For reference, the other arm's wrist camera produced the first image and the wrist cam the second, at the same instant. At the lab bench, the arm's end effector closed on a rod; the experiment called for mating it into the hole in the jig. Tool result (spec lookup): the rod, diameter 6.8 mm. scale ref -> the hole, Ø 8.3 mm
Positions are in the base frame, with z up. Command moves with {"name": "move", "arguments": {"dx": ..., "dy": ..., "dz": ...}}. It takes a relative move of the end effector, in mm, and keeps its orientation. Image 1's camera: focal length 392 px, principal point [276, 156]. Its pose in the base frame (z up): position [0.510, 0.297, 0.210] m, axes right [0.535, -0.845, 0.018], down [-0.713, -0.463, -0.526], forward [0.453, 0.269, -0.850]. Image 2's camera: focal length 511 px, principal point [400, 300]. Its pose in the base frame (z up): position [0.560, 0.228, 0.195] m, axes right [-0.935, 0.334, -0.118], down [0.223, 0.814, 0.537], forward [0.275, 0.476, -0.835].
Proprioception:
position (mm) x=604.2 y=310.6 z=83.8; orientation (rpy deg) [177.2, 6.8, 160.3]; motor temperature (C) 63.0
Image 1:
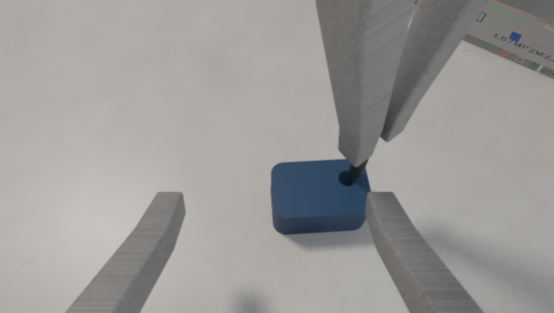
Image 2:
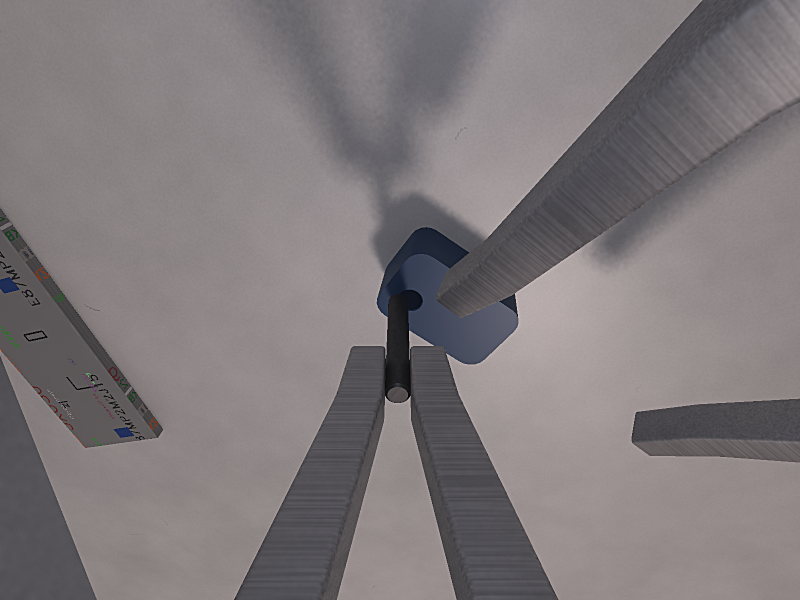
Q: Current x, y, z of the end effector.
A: x=604.2 y=310.6 z=83.8

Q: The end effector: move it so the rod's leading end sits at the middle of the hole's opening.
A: {"name": "move", "arguments": {"dx": -3.3, "dy": 2.2, "dz": -2.8}}
